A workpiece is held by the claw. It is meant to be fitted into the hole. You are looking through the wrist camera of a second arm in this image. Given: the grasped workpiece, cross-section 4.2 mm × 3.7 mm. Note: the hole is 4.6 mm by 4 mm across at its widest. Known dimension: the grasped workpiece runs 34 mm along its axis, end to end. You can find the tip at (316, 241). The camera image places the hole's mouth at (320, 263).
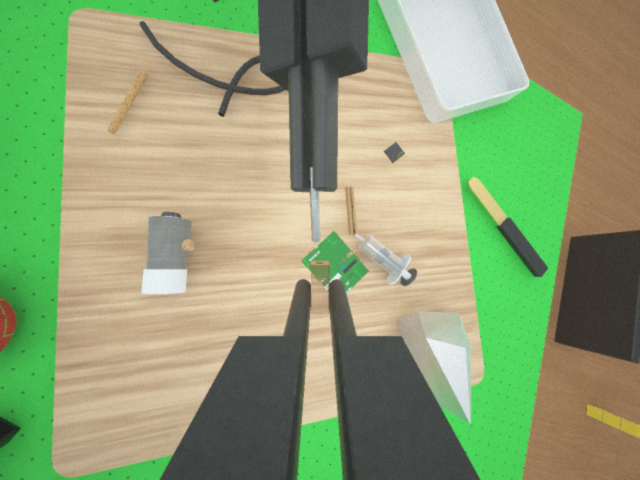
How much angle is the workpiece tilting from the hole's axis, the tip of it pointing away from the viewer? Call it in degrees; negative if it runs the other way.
2.5
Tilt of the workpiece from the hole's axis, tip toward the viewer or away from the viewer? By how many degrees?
2.5 degrees away
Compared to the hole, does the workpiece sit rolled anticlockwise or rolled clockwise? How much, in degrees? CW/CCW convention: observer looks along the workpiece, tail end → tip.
Can't tell exactly from this view: probably between 54.0 degrees clockwise and 1.0 degrees clockwise. I'd look again from closer, or from another side.
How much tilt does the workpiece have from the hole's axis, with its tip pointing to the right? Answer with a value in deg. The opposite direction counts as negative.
2.1
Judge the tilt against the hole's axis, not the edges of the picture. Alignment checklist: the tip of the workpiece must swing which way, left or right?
left
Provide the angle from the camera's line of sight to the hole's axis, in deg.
76.1
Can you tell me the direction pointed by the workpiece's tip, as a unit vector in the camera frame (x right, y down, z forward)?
[0.04, 0.98, 0.19]
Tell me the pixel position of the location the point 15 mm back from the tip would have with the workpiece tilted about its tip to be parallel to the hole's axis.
(316, 209)
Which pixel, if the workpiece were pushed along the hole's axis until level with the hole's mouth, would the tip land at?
(316, 261)
